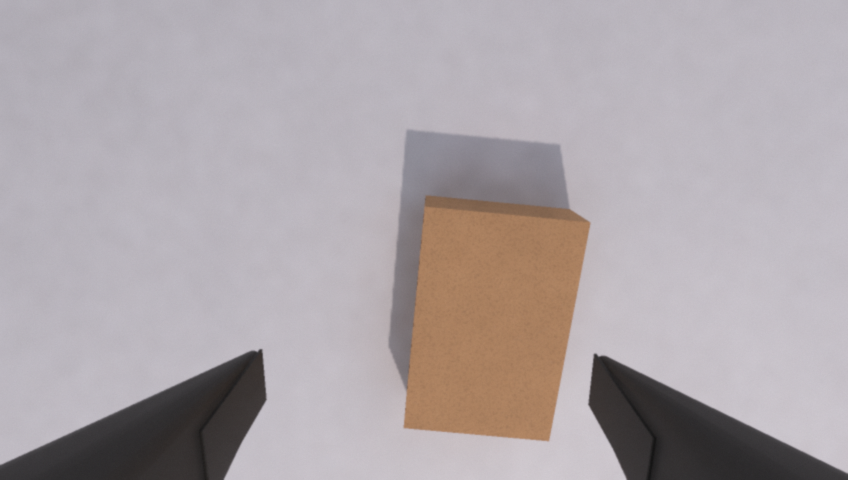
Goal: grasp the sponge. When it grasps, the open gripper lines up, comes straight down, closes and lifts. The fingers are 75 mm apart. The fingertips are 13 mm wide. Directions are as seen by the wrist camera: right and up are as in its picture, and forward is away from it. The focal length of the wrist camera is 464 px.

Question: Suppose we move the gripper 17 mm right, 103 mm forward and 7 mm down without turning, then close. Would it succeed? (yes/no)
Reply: no

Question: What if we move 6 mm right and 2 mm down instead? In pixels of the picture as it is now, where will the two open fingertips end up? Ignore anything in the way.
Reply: [291, 382] and [617, 387]

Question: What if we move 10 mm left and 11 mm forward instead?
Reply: [242, 361] and [537, 365]

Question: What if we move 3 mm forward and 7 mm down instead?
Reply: [268, 399] and [585, 404]

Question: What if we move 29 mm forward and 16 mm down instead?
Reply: [298, 400] and [555, 404]

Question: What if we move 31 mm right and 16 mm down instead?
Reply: [400, 445] and [727, 451]

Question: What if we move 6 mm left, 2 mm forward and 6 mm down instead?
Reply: [244, 396] and [563, 401]
